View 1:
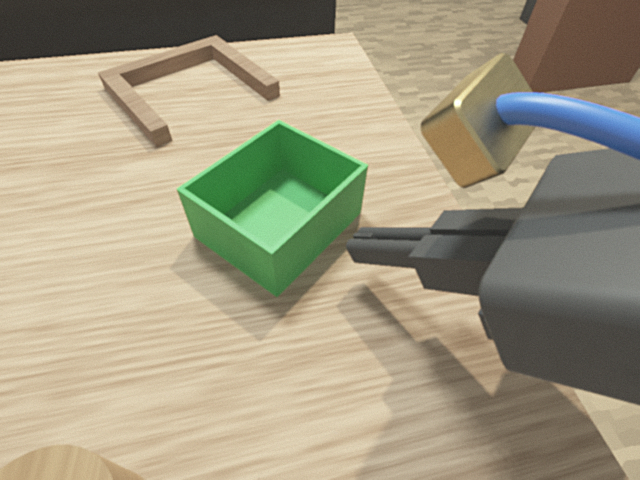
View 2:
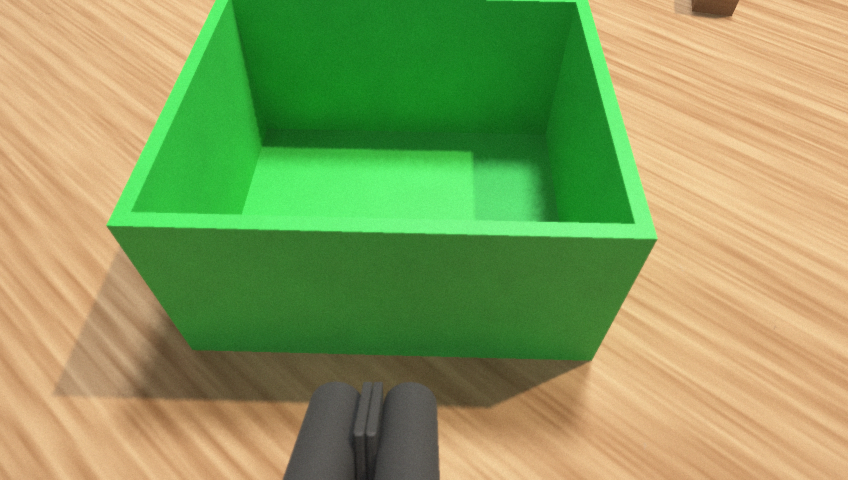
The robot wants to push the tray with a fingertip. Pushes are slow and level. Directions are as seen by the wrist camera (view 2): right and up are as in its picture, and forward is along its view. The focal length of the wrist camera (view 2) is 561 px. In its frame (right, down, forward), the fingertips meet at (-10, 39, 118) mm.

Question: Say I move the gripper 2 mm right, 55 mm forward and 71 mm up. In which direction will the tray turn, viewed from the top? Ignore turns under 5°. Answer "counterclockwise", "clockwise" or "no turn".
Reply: no turn

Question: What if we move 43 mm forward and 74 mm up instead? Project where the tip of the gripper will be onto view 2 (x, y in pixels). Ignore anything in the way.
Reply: (387, 117)
